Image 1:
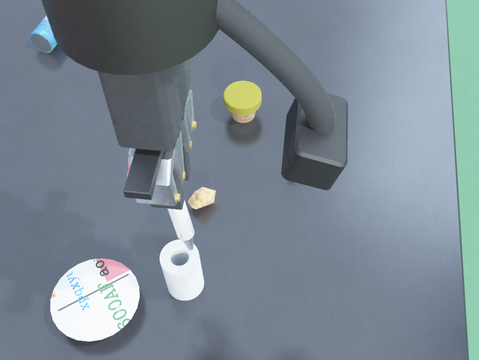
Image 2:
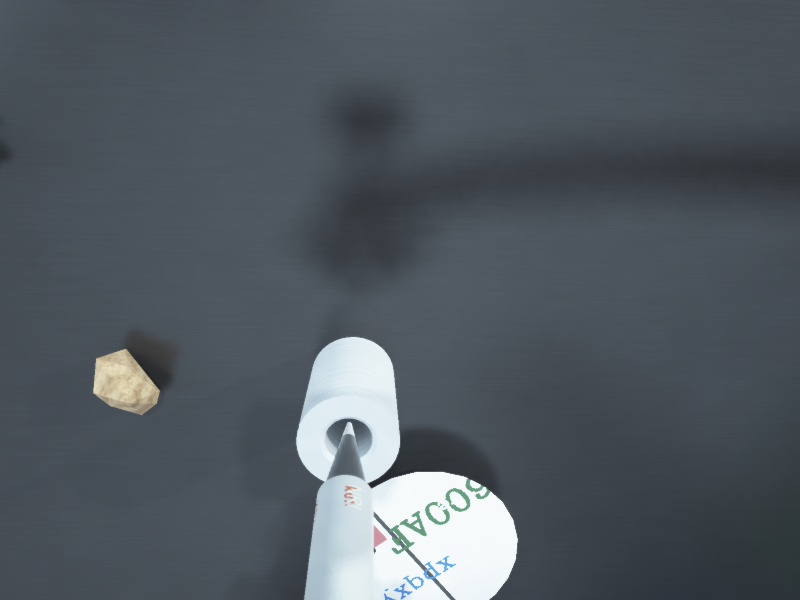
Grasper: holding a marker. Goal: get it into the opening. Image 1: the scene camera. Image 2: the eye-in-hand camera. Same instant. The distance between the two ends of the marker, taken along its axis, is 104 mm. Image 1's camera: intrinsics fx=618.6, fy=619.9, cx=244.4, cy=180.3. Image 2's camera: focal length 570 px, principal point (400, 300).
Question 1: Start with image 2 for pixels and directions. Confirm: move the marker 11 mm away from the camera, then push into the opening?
Not yet. Swing the marker's rear end 4° toward the camera, pivoting on its leading end. Then make that move, and slide it straight in.
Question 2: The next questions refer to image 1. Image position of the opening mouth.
(179, 256)
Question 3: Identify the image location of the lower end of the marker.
(192, 253)
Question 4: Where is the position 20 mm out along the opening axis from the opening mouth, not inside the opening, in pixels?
(176, 243)
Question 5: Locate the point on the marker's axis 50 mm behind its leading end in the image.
(180, 216)
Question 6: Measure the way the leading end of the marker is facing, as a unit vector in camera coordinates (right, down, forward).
[0.09, 0.58, 0.81]
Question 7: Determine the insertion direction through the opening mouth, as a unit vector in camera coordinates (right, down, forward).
[0.03, 0.57, 0.82]
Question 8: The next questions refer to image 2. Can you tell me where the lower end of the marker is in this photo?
(349, 424)
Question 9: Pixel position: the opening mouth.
(348, 442)
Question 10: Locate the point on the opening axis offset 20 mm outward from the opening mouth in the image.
(345, 484)
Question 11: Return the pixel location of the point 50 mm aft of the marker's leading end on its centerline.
(340, 579)
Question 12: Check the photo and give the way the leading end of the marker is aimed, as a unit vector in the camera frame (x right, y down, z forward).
[-0.05, -0.36, 0.93]
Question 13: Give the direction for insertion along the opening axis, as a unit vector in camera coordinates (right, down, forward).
[-0.05, -0.29, 0.95]
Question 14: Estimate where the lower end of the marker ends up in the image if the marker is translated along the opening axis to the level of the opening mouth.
(350, 407)
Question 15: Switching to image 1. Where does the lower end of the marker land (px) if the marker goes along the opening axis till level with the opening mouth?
(193, 258)
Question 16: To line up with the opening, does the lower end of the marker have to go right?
No
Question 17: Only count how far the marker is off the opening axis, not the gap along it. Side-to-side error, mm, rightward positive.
10 mm
